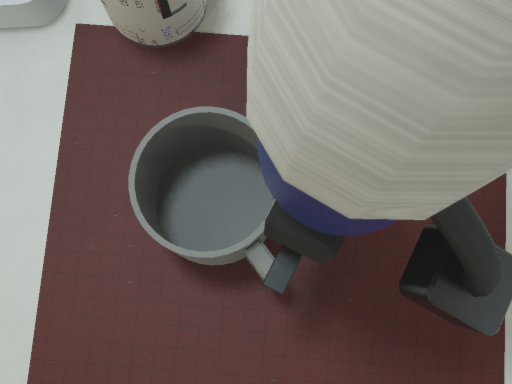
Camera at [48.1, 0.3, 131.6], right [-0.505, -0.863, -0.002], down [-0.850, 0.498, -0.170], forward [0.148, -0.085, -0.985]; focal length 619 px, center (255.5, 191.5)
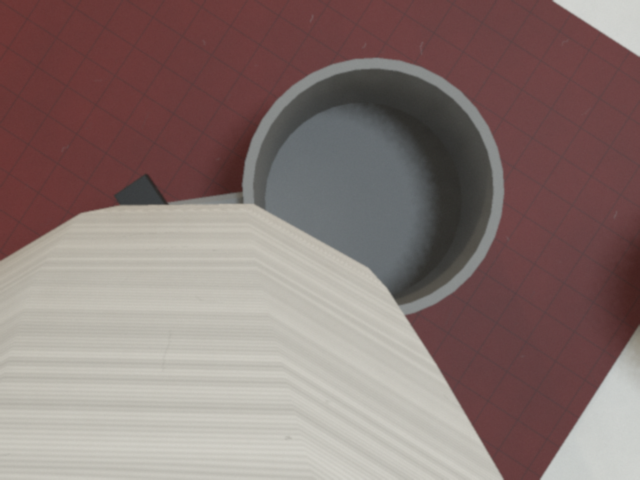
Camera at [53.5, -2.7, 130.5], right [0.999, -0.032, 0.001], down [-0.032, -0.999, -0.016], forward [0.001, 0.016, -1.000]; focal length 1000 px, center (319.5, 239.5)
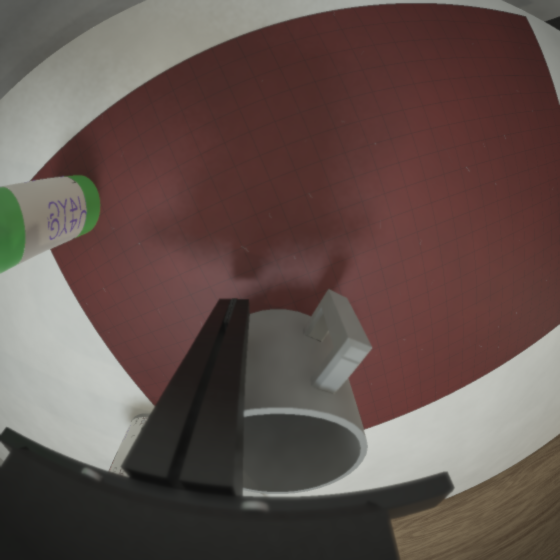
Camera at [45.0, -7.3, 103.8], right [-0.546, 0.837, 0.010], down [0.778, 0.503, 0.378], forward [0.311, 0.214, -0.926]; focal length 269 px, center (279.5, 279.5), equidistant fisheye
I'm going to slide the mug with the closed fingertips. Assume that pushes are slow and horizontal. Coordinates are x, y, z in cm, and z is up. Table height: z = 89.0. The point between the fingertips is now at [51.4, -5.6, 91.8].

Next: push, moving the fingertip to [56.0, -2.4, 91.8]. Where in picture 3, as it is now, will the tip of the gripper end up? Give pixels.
[245, 385]

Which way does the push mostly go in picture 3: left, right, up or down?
down

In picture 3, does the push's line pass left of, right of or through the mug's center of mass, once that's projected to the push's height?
Left of it

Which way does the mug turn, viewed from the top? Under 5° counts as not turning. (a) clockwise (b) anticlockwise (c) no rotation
b

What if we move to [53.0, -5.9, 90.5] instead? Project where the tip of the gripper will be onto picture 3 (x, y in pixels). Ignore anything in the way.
[220, 313]

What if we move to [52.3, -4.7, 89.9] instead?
[245, 310]

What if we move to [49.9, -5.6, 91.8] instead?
[250, 282]

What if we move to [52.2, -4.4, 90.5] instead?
[250, 316]
